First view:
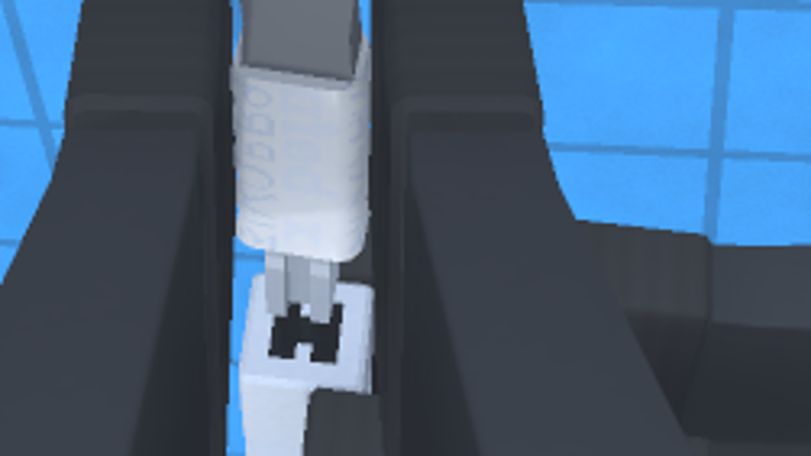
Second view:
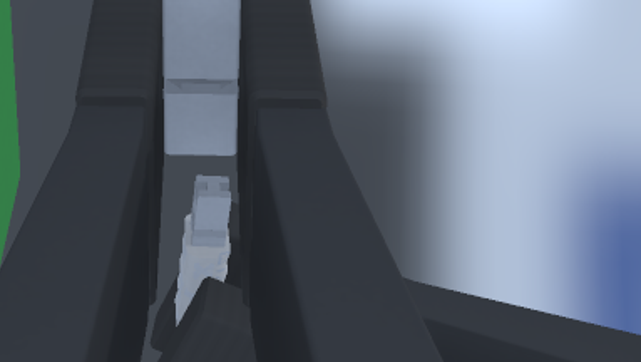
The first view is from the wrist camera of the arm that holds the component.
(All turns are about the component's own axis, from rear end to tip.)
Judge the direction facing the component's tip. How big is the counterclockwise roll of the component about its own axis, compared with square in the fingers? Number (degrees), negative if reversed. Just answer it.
11
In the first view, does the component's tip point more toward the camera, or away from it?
Away
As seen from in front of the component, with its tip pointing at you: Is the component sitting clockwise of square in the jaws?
No
